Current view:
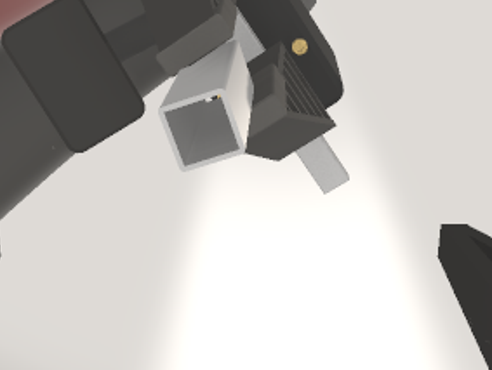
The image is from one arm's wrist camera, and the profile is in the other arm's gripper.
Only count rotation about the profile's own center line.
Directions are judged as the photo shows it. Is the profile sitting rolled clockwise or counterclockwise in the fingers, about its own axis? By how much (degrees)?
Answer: Clockwise, 15°
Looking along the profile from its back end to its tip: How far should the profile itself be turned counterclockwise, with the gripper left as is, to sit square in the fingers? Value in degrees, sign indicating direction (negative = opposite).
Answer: -15
